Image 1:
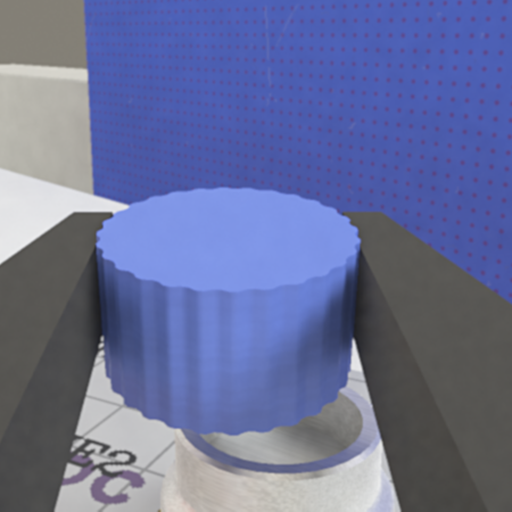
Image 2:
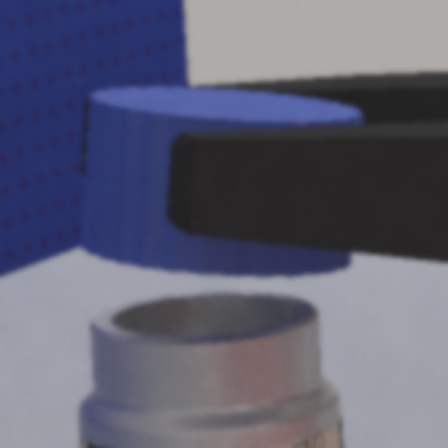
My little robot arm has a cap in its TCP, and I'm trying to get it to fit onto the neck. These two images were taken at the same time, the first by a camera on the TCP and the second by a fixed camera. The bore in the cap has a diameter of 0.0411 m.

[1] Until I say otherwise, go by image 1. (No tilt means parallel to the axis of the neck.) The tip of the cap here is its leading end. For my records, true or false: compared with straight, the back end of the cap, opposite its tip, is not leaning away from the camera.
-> True

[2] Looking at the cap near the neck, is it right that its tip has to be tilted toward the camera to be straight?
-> Yes

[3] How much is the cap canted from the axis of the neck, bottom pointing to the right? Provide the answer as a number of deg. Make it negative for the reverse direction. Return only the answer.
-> 0

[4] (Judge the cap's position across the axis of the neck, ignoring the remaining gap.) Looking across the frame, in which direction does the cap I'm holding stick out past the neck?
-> To the left.

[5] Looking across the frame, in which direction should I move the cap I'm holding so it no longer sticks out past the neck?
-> To the right.
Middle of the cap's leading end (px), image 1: (227, 356)
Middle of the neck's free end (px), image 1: (277, 415)
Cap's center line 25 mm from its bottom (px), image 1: (227, 233)
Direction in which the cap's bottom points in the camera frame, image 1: [0.00, 0.93, 0.36]
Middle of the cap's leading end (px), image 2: (216, 254)
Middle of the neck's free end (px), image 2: (204, 314)
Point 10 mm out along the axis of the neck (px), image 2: (201, 256)
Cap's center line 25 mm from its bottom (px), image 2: (226, 106)
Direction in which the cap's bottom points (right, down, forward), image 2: [-0.07, 0.99, 0.14]
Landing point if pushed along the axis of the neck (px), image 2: (220, 324)
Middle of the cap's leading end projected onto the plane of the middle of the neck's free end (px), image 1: (228, 415)

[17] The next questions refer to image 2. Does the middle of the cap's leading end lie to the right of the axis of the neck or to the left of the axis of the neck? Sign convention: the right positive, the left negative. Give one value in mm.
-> 2.6

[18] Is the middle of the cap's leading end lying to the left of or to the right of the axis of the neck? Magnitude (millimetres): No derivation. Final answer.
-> Right, 2.6 mm
